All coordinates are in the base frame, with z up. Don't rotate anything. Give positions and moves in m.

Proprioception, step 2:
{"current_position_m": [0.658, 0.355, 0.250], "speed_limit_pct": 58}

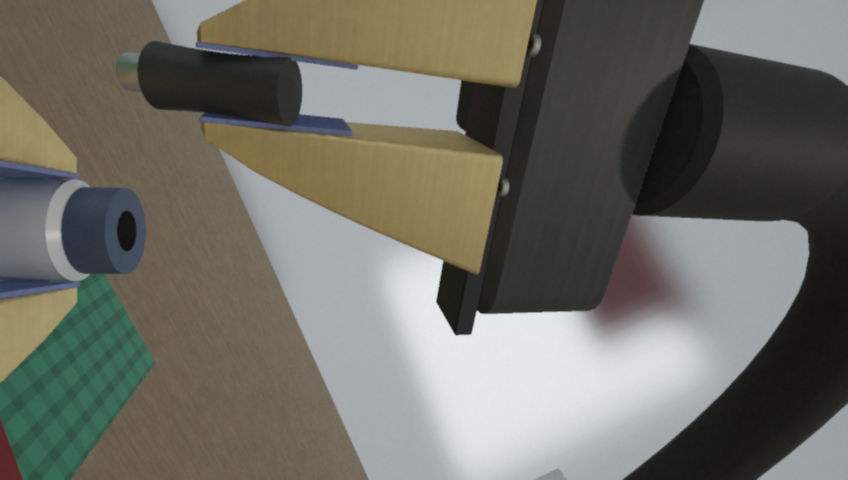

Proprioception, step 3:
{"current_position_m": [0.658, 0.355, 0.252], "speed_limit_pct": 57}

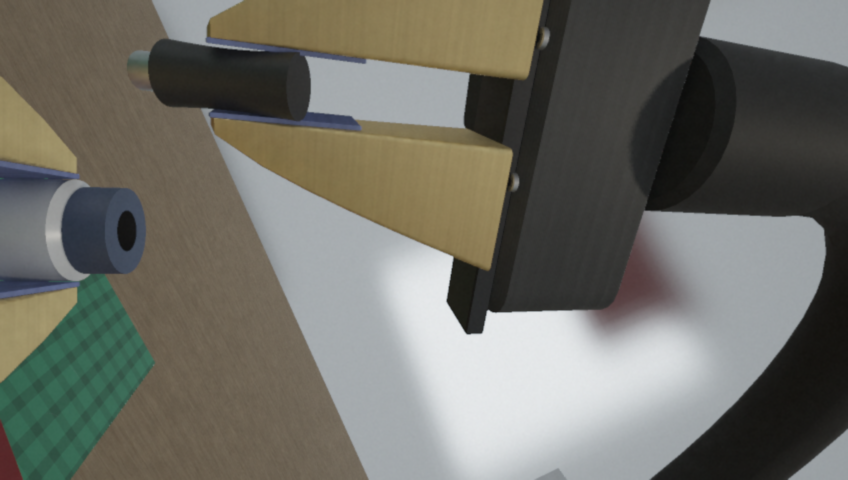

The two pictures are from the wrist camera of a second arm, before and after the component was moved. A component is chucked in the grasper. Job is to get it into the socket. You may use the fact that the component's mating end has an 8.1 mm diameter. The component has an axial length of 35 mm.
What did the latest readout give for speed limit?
57%

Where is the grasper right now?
[0.658, 0.355, 0.252]
